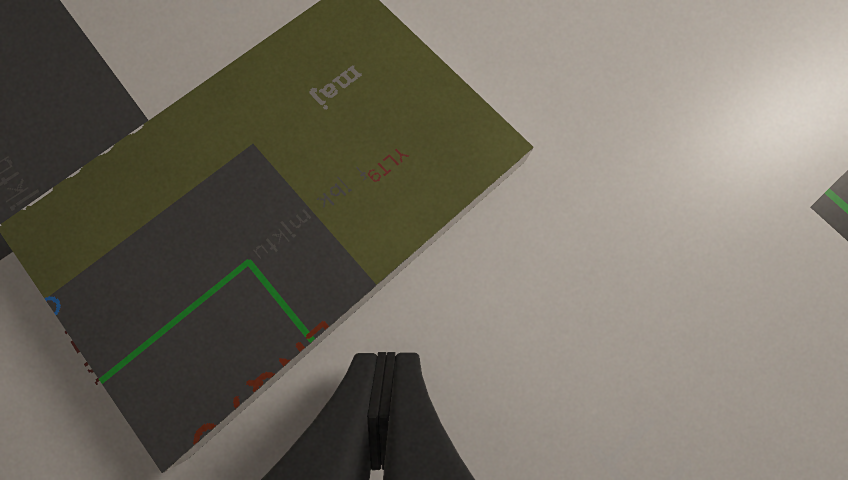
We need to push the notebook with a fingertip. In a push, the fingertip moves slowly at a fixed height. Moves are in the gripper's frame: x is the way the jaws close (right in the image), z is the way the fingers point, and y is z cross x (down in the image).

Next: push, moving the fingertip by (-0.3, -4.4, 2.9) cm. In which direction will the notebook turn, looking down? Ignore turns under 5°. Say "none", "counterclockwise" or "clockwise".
counterclockwise
